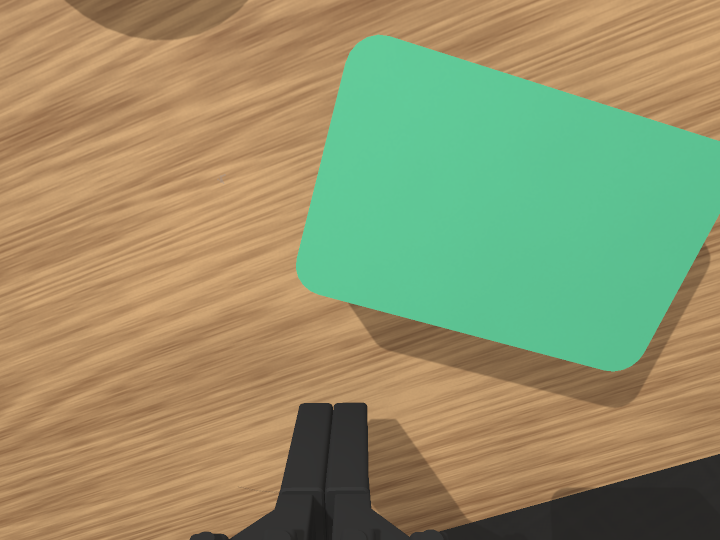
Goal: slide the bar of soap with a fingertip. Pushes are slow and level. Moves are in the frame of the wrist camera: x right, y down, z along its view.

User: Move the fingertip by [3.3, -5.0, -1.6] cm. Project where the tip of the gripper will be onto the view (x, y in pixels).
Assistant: [451, 267]

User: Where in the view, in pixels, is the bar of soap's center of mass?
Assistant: [493, 212]

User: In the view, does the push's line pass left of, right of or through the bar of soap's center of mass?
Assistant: Through it

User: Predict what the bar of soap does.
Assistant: It slides along with almost no turn.

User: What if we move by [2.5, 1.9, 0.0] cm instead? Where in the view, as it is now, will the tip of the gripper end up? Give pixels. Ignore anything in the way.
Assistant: [415, 488]

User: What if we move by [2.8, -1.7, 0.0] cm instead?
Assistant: [425, 372]

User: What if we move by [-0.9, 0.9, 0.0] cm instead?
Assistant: [305, 456]

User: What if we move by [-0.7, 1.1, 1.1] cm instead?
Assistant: [313, 448]
